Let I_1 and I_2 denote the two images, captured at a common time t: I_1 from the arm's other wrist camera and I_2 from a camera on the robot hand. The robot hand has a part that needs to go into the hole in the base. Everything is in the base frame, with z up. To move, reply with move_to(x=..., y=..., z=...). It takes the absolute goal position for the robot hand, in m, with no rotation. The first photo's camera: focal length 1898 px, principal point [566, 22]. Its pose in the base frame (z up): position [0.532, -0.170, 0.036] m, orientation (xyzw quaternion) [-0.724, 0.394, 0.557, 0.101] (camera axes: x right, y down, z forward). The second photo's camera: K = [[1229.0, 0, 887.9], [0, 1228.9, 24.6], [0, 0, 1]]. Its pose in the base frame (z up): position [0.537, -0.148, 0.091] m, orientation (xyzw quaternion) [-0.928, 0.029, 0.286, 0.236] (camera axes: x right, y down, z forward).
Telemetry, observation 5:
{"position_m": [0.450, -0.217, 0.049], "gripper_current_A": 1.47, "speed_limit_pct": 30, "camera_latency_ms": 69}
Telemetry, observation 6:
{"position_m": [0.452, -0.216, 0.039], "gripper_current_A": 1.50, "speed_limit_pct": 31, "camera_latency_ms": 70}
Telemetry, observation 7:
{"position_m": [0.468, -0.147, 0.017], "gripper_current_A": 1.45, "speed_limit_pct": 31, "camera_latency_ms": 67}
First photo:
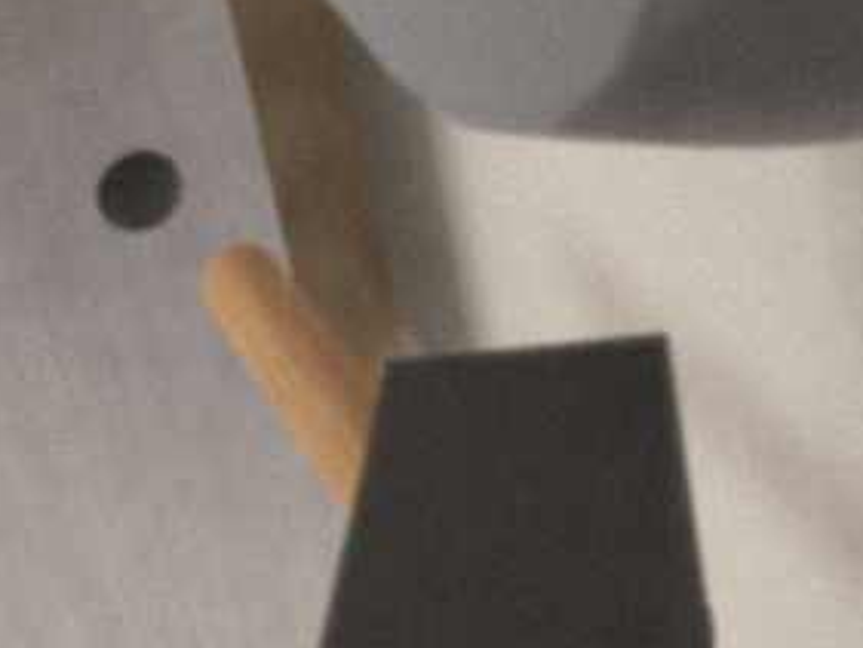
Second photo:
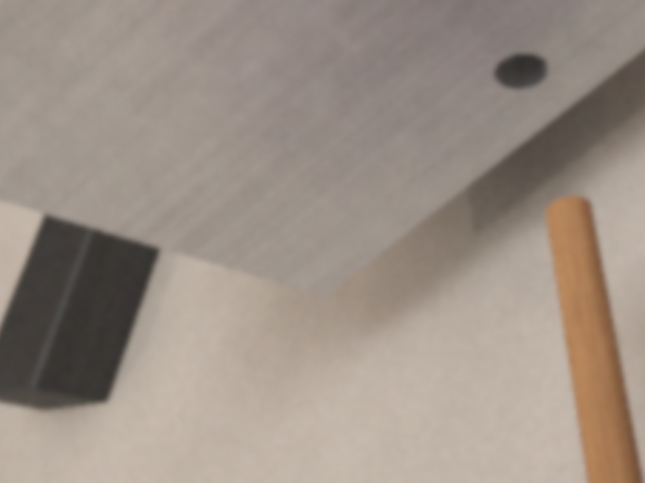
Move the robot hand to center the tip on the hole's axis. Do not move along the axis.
move_to(x=0.466, y=-0.148, z=0.018)

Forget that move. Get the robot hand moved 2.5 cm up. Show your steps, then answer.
Now at [0.468, -0.147, 0.017]
Move by [0.000, 0.000, 0.025]
x: 0.468 + 0.000 = 0.468
y: -0.147 + 0.000 = -0.147
z: 0.017 + 0.025 = 0.042
Final answer: move_to(x=0.468, y=-0.147, z=0.042)

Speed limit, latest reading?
31%
